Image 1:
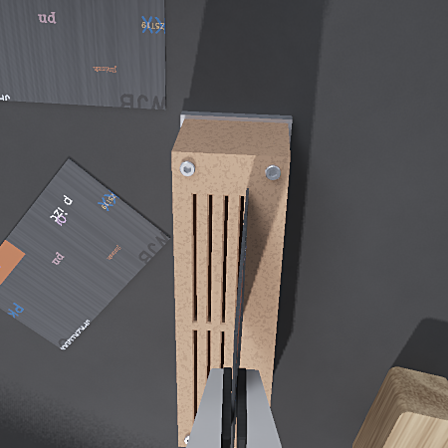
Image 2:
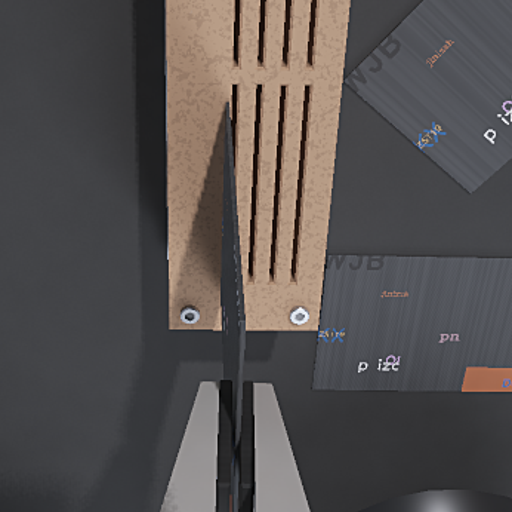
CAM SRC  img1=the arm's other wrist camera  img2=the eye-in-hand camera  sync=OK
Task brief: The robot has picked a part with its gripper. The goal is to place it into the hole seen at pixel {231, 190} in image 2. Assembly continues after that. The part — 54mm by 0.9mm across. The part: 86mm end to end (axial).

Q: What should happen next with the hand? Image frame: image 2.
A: Move the part 2.0 mm right and 3.5 mm closer to the camera. Then guide it straight in.
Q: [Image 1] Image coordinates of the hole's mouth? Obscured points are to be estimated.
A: [239, 264]
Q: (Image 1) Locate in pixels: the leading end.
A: [244, 256]
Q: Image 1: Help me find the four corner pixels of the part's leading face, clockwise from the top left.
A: [246, 191], [248, 191], [243, 313], [240, 313]
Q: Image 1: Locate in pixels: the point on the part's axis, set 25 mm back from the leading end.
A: [241, 292]
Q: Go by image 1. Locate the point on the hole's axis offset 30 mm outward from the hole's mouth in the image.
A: [235, 308]
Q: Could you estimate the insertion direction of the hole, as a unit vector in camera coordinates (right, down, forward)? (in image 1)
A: [0.06, -0.54, 0.84]
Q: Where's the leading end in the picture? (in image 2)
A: [224, 204]
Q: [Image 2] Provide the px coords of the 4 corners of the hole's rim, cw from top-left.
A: [232, 89], [237, 89], [231, 279], [226, 279]
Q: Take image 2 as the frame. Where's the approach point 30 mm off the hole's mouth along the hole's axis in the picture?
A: [236, 256]
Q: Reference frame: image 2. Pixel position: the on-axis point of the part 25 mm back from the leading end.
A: [227, 258]
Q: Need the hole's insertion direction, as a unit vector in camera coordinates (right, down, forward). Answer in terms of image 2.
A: [-0.03, -0.55, 0.83]
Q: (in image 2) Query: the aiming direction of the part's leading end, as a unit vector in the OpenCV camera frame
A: [-0.03, -0.55, 0.83]
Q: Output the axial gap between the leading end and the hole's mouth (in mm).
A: 0.2
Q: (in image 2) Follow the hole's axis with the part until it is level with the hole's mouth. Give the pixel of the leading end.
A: [224, 203]
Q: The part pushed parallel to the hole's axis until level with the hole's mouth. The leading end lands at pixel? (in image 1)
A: [244, 256]
